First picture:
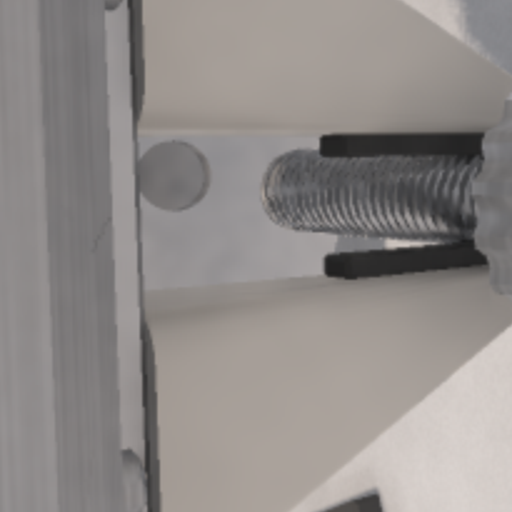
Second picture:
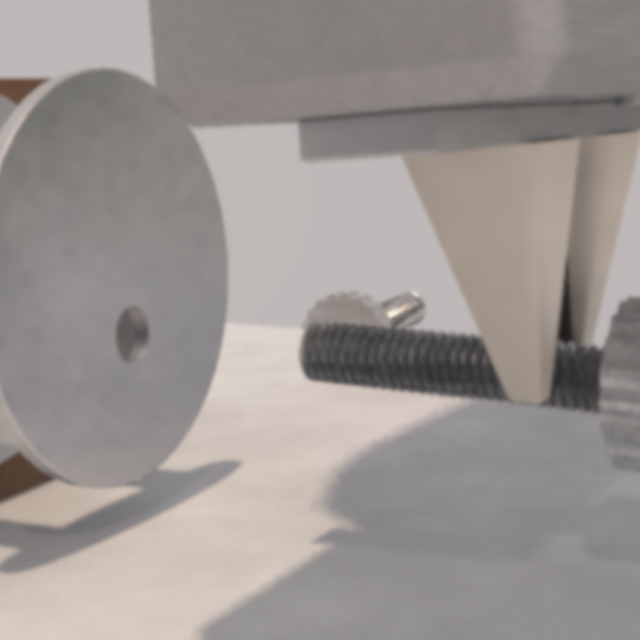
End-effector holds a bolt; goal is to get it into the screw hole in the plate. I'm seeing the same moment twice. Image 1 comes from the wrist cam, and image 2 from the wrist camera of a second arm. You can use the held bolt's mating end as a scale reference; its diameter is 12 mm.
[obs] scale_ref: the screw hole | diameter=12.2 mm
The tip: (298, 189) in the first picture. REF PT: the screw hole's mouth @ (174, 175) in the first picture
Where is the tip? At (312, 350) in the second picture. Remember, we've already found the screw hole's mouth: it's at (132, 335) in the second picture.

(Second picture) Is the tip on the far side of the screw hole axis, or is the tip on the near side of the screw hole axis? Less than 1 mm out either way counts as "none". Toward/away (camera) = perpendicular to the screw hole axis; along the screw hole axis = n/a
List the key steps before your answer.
The second picture: tip at (312, 350), screw hole at (132, 335)
The first picture: tip at (298, 189), screw hole at (174, 175)
Let g be the gap along the axis, d the offset away from the second picture's camera, and s the offset downward in the second picture
s ≈ 2.3 mm
In the second picture it looks 34.5 mm out along the axis: 0.81 g + 0.58 d = 34.5
In the first picture it looks 2.3 mm across the axis (down is positive): -0.99 d + 0.16 s = 2.3
Solving: g = 44.0 mm, d = -2.0 mm
=> near side
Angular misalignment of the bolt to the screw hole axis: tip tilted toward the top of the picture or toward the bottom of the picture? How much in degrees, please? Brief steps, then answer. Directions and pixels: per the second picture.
Tip at (312, 350)
50 mm back along its center line: (571, 377)
If it were straight, that would be at (572, 357)
The difference has a component of 19.9 px toward the bottom of the picture
At about 5.9 px/mm, that's 19.9 / 5.9 = 3.4 mm
Its back end leans asin(3.4 / 50) = 4° that way, so its tip points toward the top of the picture
=> 4 degrees up
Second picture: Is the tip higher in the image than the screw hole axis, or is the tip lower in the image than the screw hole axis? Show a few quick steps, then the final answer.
Tip at (312, 350), screw hole at (132, 335)
Gap along the axis ≈ 43.8 mm
Pushed straight in, it lands at (127, 345)
Its miss has a component of 10.9 px toward the bottom of the picture
Scale that way ≈ 4.77 px/mm
Offset = 10.9 / 4.77 = 2.3 mm
=> lower
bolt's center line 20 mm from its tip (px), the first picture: (375, 192)
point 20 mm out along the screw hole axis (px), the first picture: (219, 174)
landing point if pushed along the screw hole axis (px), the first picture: (186, 189)
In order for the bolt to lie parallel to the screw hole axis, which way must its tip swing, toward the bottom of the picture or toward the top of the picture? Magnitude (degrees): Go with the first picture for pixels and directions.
1 degree down
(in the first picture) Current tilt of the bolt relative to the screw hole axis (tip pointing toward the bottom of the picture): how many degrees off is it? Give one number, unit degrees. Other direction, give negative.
-1
